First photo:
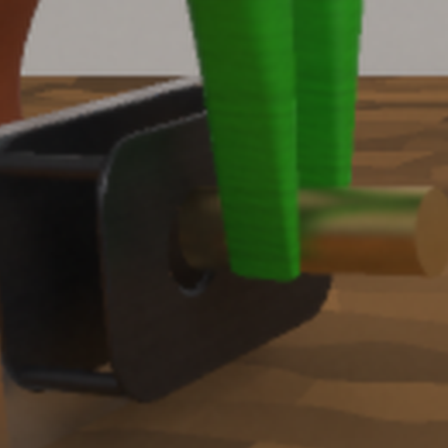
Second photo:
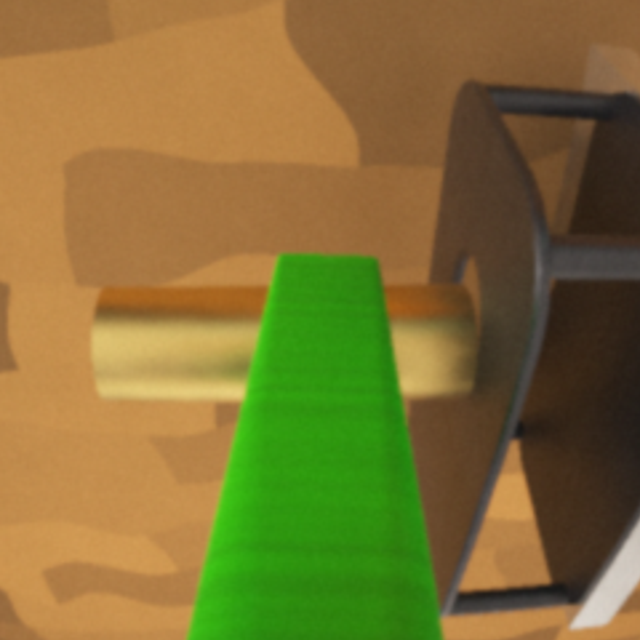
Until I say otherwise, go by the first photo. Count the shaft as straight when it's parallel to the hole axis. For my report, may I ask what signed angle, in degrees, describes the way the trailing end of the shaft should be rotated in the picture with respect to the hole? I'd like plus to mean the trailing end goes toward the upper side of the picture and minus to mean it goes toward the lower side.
-2°

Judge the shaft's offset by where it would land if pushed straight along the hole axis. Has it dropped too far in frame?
No

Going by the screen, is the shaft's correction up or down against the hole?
The correction is down on the screen.

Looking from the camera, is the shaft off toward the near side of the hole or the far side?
Far side
